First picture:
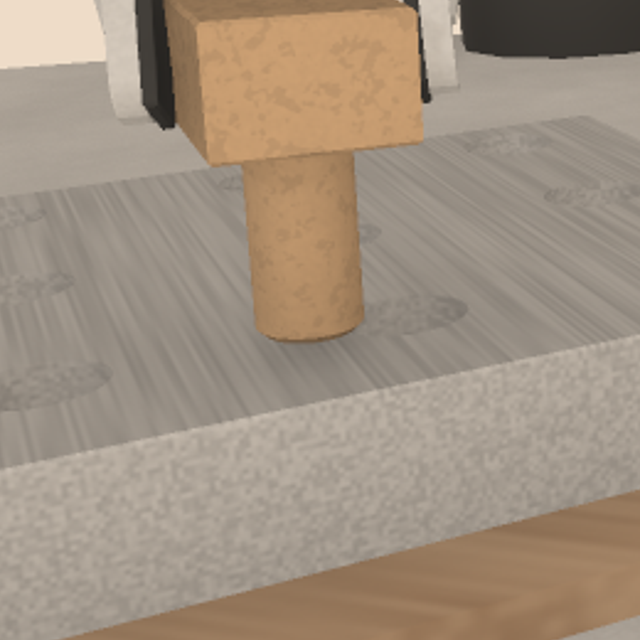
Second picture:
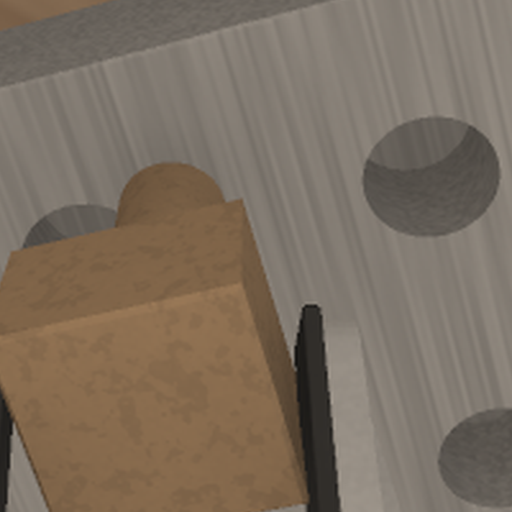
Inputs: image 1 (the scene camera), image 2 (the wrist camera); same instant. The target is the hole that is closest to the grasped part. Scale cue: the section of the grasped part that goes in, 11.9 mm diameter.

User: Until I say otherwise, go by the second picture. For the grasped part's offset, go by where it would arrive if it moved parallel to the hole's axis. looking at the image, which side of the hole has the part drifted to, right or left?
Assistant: right
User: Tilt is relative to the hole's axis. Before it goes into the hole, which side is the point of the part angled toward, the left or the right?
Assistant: It's angled toward the right.
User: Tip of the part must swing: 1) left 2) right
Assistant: 1
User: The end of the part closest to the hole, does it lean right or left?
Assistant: It leans right.
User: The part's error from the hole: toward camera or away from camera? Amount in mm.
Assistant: Toward camera, 9.6 mm.
